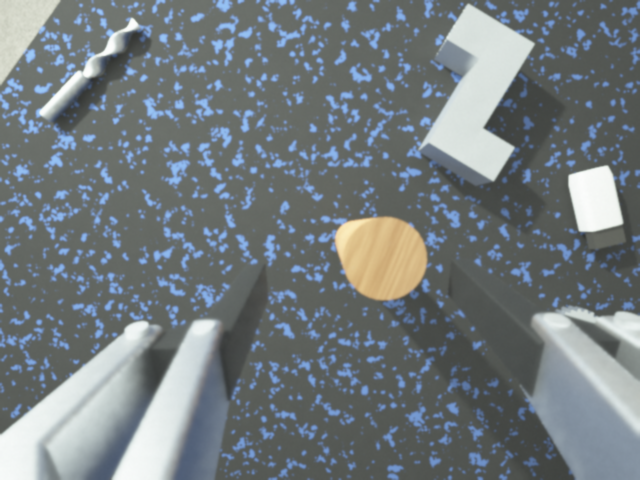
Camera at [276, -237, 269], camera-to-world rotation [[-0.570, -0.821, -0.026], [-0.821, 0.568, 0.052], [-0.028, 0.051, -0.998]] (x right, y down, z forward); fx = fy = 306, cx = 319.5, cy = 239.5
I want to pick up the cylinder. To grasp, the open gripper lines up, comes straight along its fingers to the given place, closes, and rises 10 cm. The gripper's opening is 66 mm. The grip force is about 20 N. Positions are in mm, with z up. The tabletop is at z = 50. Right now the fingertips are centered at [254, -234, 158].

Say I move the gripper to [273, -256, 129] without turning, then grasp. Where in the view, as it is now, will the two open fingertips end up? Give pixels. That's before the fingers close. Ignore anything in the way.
[294, 208] and [440, 204]

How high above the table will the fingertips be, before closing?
79 mm

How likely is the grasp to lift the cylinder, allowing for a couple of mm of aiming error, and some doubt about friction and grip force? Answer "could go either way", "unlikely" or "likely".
likely
